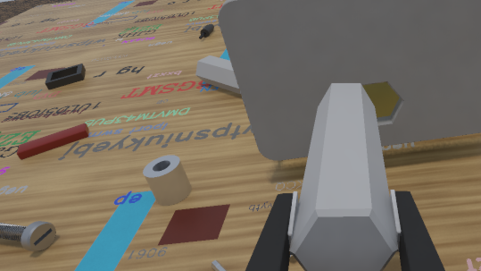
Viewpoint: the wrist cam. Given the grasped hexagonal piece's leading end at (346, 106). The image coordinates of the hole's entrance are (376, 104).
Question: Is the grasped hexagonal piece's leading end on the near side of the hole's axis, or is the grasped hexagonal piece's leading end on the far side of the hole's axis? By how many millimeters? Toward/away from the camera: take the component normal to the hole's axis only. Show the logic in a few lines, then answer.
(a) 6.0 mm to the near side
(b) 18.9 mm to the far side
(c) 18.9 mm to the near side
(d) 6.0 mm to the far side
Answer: Tip at (346, 106), hole at (376, 104)
Gap along the axis ≈ 31.3 mm
Pushed straight in, it lands at (345, 75)
Its miss has a component of 32.4 px to the near side
Scale that way ≈ 1.71 px/mm
Offset = 32.4 / 1.71 = 18.9 mm
=> c
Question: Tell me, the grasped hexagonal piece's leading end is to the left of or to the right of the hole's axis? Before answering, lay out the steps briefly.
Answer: Tip at (346, 106), hole at (376, 104)
Gap along the axis ≈ 31.3 mm
Pushed straight in, it lands at (345, 75)
Its miss has a component of 27.6 px left
Scale that way ≈ 1.93 px/mm
Offset = 27.6 / 1.93 = 14.3 mm
=> left
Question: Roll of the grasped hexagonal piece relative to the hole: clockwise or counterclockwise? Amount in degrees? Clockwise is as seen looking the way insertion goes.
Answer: clockwise, 9 deg
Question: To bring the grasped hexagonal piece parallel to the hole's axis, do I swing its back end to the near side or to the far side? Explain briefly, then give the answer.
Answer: Tip at (346, 106)
50 mm back along its center line: (345, 156)
If it were straight, that would be at (347, 179)
The difference has a component of 21.1 px to the near side
At about 2.35 px/mm, that's 21.1 / 2.35 = 9.0 mm
Its back end leans asin(9.0 / 50) = 10° that way, so its tip points to the far side
=> far side
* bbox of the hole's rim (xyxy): [351, 83, 400, 125]
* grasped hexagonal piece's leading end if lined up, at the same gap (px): (380, 138)
